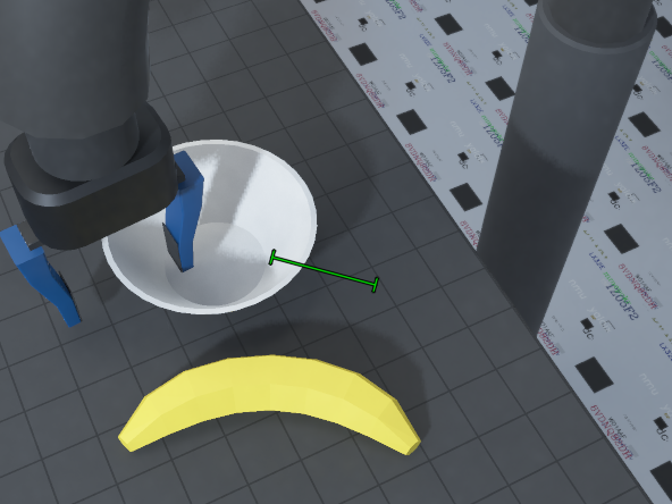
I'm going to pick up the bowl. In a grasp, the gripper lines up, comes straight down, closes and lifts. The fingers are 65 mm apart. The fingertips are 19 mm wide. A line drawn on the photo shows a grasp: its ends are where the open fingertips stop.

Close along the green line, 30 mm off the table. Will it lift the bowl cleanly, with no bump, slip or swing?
No
